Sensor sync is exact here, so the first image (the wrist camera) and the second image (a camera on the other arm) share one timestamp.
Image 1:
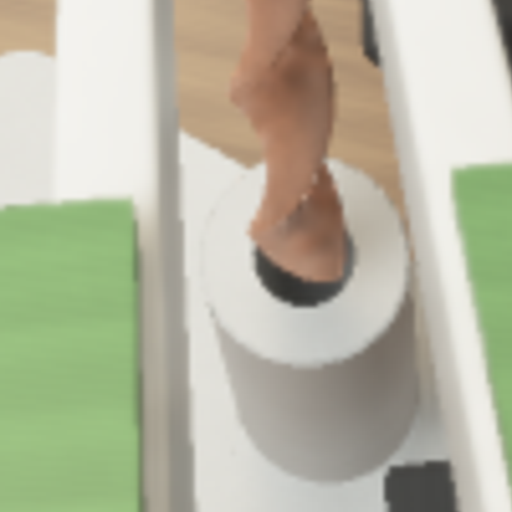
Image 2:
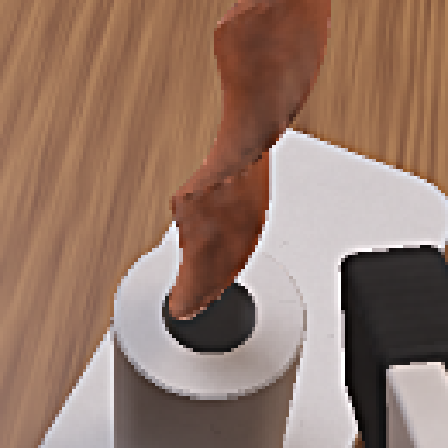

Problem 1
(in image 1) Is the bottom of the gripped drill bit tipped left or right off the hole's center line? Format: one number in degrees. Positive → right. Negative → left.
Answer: -2

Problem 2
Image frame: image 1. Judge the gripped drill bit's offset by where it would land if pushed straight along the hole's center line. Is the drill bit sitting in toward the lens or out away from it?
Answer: in

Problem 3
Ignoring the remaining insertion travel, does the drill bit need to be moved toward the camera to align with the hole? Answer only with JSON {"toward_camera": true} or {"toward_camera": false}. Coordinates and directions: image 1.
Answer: {"toward_camera": false}

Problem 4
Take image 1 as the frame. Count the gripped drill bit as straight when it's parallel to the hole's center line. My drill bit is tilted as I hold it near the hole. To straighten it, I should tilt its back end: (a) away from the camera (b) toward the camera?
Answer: b
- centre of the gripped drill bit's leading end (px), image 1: [298, 252]
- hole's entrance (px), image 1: [303, 254]
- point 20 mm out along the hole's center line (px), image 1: [289, 171]
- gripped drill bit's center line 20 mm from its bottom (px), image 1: [286, 142]
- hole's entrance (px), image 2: [209, 312]
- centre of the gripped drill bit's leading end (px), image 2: [194, 286]
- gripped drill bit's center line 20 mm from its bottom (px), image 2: [228, 174]
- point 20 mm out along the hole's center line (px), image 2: [220, 205]
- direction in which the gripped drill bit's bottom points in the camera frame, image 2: [-0.10, 0.56, 0.82]
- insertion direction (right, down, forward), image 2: [0.03, 0.57, 0.82]
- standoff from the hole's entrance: 5.2 mm
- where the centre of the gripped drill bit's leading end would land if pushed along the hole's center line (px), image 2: [192, 312]
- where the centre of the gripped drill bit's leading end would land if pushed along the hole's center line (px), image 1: [302, 273]
